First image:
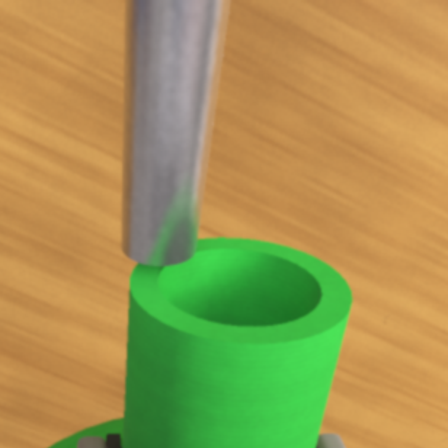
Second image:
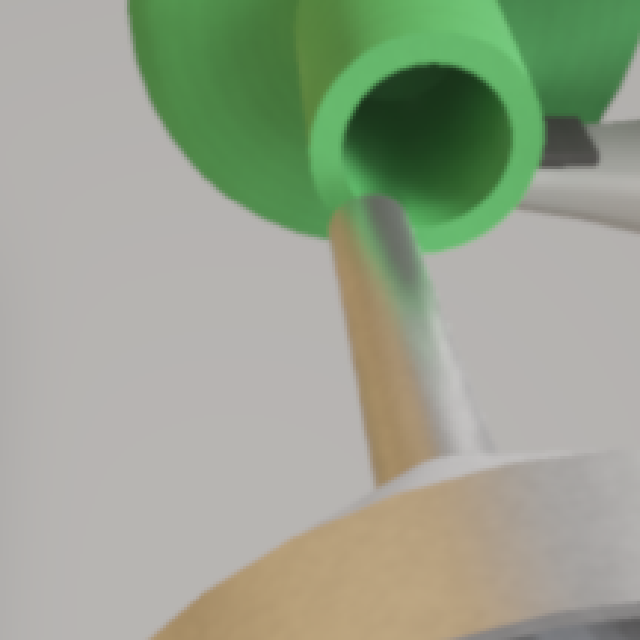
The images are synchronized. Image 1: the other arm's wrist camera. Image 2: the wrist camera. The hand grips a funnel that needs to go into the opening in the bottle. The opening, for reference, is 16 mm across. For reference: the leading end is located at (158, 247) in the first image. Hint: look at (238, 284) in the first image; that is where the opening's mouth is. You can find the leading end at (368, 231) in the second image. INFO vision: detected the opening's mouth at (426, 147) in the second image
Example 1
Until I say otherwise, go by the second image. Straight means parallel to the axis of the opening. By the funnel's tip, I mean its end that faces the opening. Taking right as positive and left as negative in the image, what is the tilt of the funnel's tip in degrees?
-3°
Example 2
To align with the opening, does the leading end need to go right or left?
right
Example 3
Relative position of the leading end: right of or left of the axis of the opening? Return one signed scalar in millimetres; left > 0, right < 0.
6.9
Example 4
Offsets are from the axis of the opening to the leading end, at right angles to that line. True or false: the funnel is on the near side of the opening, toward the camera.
False
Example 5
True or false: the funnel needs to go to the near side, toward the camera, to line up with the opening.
True
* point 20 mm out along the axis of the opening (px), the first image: (269, 68)
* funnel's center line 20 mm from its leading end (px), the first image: (174, 36)
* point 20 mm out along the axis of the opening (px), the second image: (452, 246)
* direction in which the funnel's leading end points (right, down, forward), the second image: [-0.06, -0.63, 0.77]
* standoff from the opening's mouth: 1.6 mm
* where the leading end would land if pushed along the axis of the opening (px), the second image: (367, 223)
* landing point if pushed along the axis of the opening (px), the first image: (157, 261)
